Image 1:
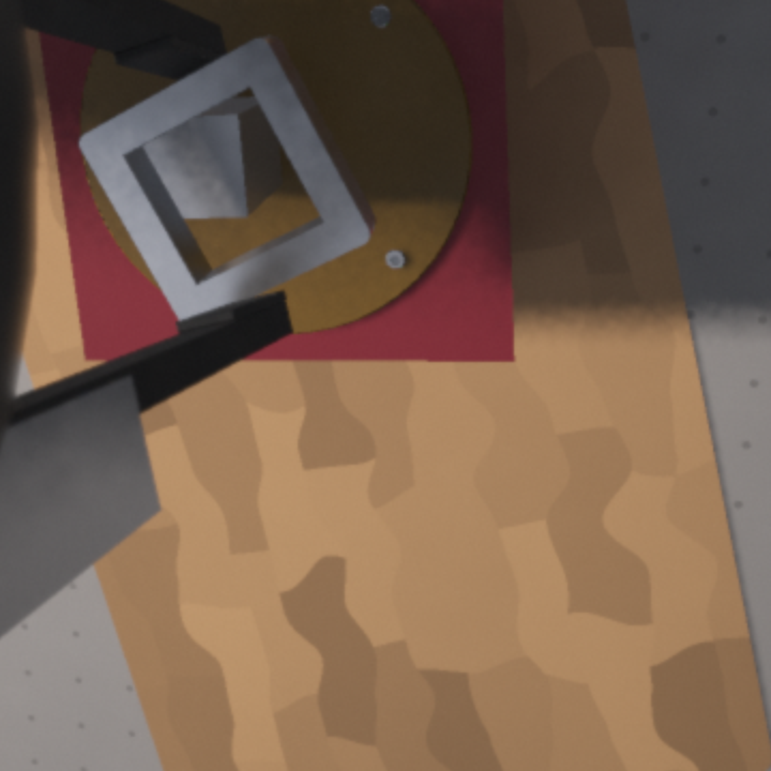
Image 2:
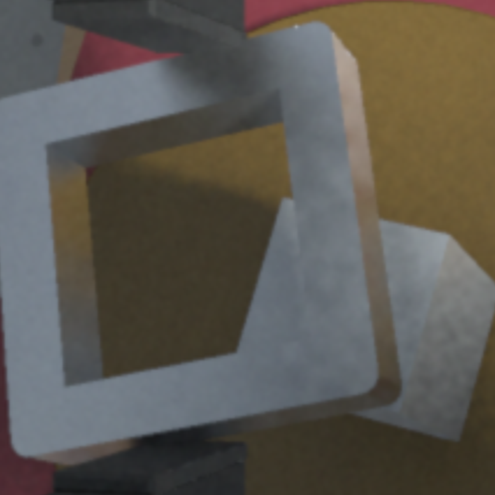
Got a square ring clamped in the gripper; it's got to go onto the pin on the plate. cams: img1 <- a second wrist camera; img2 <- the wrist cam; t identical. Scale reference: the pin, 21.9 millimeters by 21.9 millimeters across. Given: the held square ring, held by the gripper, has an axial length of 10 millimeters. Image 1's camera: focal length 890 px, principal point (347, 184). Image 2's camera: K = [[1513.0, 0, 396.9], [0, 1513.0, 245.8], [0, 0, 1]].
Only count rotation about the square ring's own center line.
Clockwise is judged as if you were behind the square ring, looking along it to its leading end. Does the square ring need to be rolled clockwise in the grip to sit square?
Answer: Yes
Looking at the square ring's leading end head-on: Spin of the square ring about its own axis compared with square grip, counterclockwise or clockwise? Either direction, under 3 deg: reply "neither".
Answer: Clockwise
